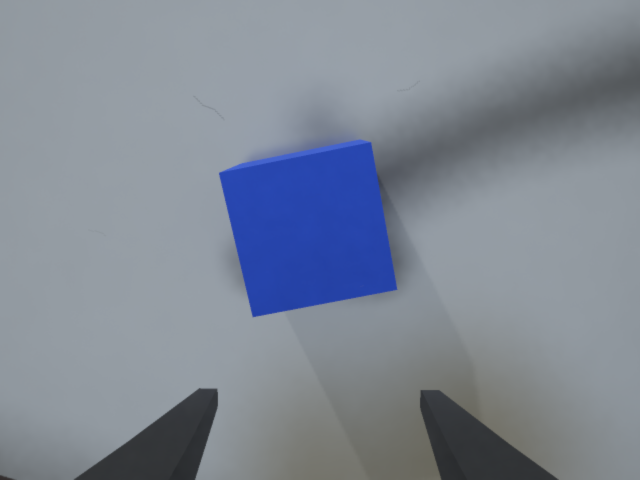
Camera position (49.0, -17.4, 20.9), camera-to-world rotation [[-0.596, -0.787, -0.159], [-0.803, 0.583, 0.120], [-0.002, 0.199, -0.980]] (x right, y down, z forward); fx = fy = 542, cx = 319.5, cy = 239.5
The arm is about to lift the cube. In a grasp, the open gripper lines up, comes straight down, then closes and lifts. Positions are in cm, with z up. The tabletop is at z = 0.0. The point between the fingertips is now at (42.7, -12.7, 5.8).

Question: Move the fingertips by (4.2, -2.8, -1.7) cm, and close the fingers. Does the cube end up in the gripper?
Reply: Yes

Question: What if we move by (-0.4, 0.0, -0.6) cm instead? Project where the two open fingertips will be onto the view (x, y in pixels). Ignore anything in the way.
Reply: (229, 397) and (424, 398)

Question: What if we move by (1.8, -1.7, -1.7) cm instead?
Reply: (234, 301) and (422, 302)
